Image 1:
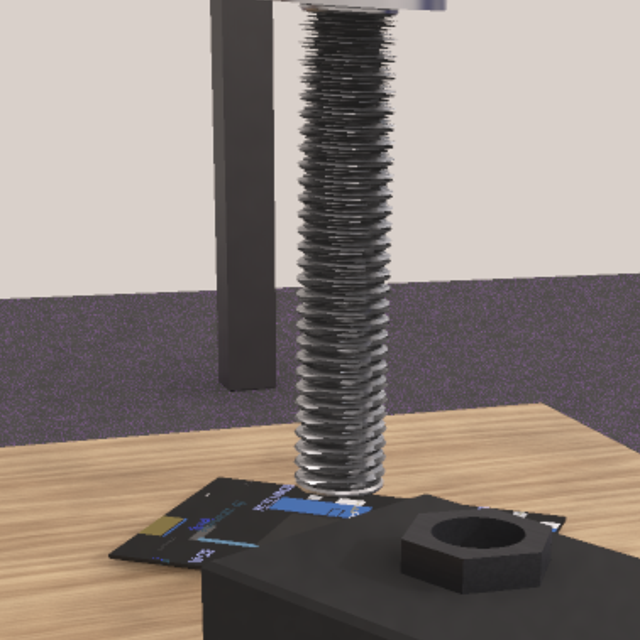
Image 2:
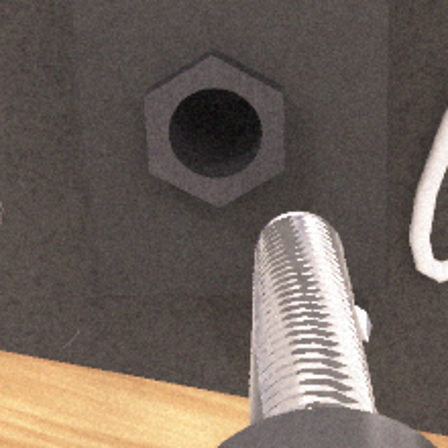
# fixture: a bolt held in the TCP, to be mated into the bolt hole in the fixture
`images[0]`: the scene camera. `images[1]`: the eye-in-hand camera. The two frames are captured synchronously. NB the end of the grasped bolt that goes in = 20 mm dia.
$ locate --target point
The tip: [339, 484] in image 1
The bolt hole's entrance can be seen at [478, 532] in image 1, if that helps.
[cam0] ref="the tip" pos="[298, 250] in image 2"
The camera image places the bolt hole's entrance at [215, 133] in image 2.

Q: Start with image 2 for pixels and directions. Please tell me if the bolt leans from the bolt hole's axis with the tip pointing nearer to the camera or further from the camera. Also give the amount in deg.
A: 1 degree further
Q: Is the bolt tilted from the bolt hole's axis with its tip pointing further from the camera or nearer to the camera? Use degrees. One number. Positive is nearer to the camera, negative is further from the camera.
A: -1
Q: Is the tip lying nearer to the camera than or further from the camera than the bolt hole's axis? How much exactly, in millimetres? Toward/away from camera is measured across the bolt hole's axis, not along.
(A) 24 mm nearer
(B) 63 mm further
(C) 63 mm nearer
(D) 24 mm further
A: D
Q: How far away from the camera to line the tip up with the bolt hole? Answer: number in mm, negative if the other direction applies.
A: -24
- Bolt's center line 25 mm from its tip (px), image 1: [341, 373]
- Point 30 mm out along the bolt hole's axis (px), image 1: [483, 399]
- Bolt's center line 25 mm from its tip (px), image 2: [302, 296]
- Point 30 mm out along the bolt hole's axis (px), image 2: [207, 176]
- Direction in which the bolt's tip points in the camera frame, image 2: [-0.06, -0.32, 0.95]
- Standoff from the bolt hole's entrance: 9 mm
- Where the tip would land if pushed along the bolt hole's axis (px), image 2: [297, 235]
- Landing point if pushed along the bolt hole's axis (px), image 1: [339, 523]
